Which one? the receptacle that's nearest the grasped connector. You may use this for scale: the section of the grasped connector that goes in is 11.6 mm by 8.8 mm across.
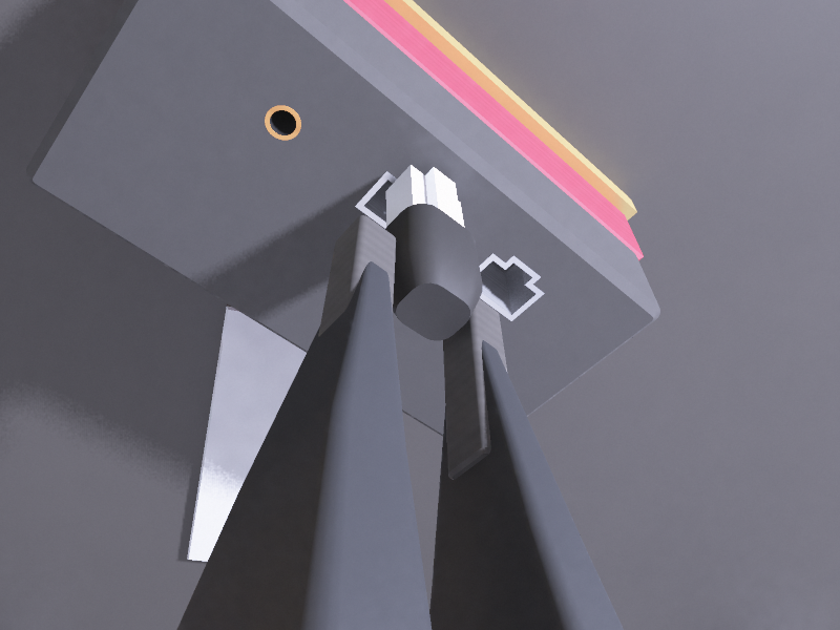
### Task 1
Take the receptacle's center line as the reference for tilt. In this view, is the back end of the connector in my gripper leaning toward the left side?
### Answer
No
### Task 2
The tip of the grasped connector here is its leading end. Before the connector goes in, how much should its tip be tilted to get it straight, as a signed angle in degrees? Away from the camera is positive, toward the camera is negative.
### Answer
+2°
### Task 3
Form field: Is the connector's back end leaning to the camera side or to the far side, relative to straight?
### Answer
The back end leans 2° to the far side.
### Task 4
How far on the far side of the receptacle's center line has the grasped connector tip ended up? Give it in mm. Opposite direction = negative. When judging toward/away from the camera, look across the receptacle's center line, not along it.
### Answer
-4
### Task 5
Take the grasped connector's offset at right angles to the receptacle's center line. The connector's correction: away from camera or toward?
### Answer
Away from the camera.
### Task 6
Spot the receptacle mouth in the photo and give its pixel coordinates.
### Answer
(401, 212)
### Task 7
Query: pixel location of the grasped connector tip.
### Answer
(423, 196)
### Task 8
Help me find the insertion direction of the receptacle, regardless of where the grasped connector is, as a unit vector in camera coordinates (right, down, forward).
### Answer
[0.00, -0.60, 0.80]
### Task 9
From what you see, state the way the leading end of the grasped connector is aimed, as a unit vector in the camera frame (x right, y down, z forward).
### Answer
[-0.04, -0.62, 0.78]
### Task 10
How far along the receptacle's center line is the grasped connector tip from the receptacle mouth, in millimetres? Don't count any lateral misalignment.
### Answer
2 mm
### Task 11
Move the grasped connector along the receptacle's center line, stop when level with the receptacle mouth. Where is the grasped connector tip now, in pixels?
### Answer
(423, 192)
